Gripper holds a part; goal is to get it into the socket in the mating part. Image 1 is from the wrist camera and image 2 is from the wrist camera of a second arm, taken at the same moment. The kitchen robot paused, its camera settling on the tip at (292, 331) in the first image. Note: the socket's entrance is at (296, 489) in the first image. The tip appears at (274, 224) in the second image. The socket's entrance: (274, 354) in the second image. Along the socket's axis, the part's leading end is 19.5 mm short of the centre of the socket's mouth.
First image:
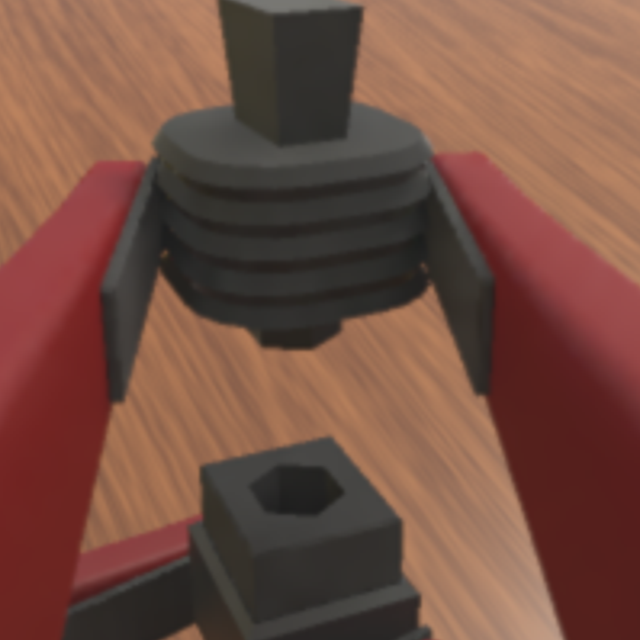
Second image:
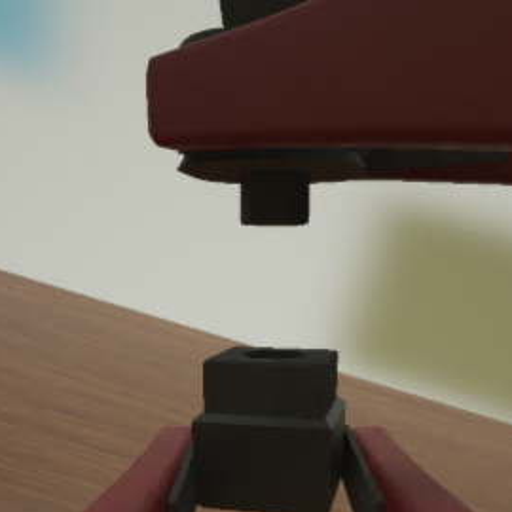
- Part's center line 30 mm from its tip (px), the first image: (286, 52)
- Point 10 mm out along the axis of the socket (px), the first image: (295, 411)
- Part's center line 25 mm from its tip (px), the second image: (276, 33)
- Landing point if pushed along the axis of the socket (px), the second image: (273, 354)
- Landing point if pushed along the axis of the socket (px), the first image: (295, 488)
